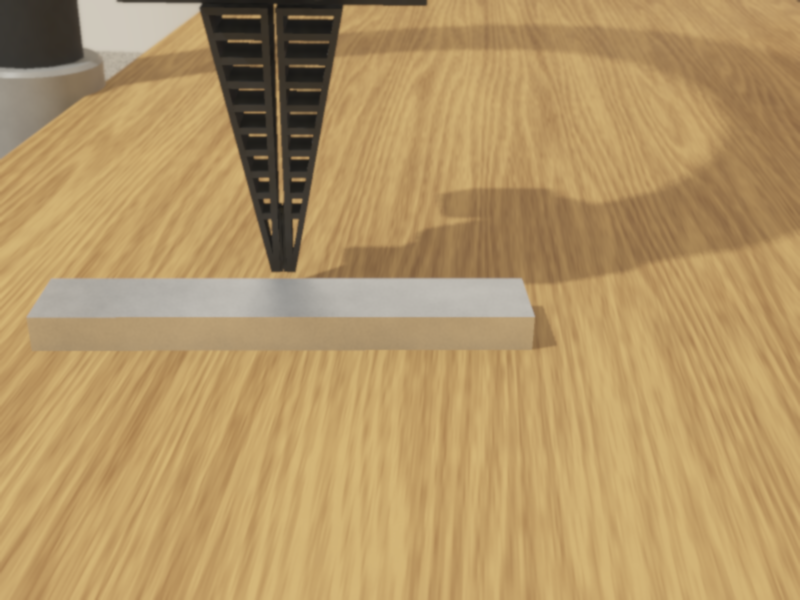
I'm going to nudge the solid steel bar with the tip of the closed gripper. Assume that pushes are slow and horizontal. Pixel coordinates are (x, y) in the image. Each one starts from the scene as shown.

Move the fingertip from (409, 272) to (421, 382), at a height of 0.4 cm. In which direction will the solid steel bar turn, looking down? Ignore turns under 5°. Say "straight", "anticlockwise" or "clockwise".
clockwise

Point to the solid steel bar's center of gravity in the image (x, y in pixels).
(286, 313)

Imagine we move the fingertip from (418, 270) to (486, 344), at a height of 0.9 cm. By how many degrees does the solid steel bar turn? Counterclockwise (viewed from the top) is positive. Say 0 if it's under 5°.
-24

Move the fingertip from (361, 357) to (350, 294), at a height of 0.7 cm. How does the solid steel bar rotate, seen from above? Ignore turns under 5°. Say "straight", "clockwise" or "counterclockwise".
counterclockwise
